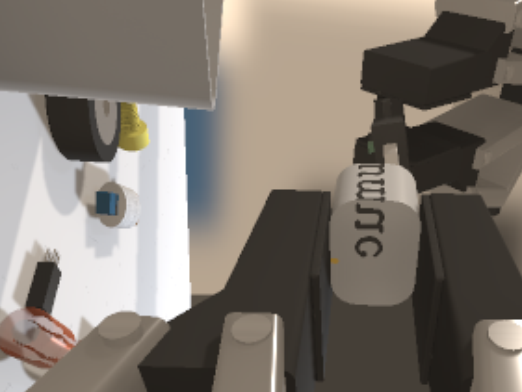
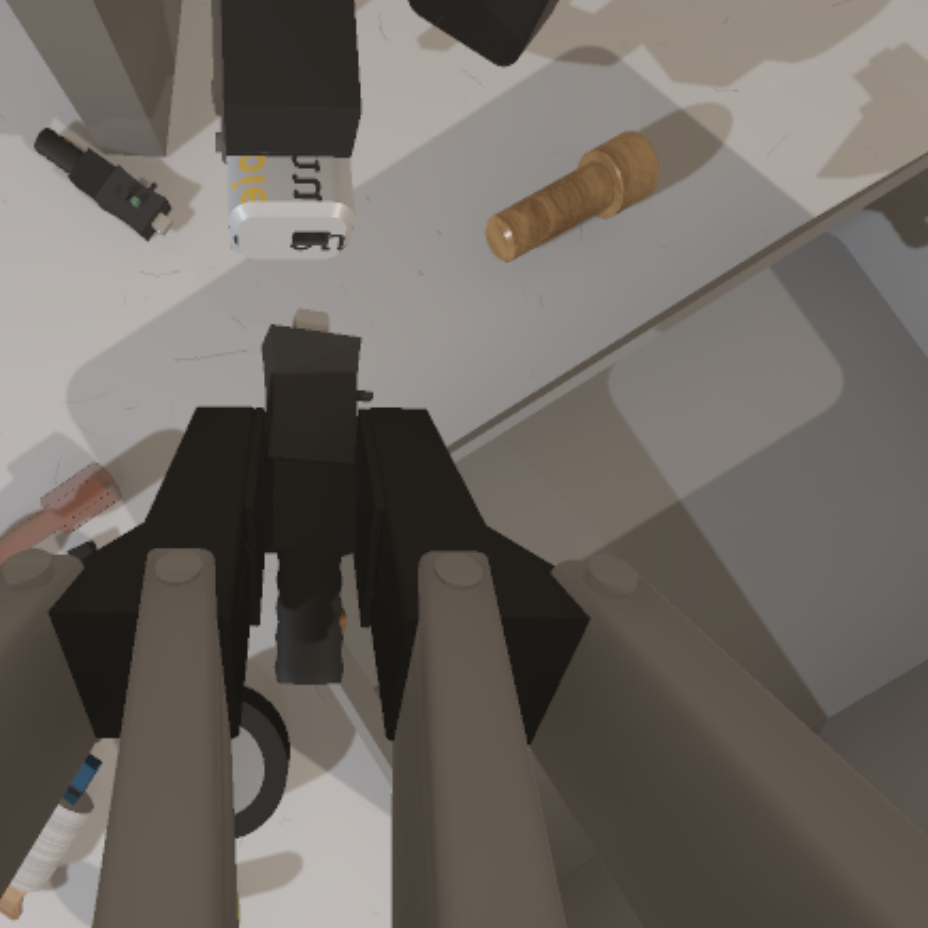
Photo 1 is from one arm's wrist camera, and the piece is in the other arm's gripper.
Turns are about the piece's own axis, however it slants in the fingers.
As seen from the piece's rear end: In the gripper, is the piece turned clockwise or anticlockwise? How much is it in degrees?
15 degrees clockwise
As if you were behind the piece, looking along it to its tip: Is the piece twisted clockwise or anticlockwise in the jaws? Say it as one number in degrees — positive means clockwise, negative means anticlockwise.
15
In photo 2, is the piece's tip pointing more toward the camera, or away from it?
away
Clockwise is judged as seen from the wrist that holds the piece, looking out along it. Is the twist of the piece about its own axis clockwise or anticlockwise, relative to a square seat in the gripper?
clockwise
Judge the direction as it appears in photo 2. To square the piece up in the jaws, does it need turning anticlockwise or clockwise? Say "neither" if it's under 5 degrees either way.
anticlockwise
